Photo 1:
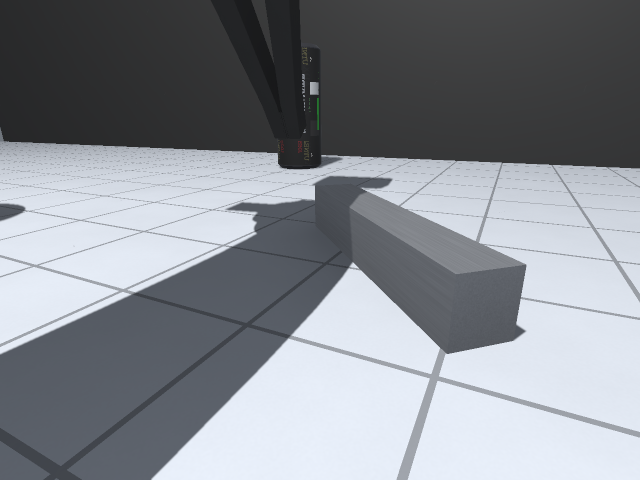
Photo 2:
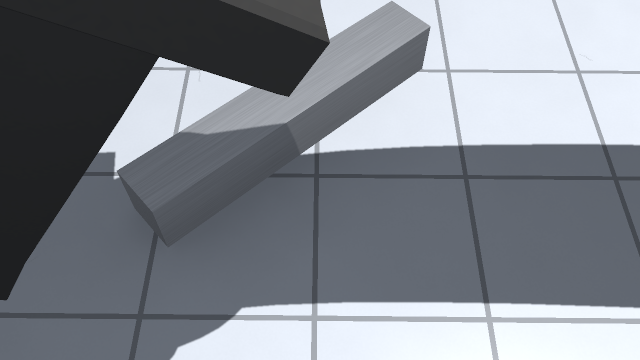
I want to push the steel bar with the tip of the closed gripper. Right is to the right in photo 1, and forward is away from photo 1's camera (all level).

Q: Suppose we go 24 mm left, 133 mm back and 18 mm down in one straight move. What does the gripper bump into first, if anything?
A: Nothing
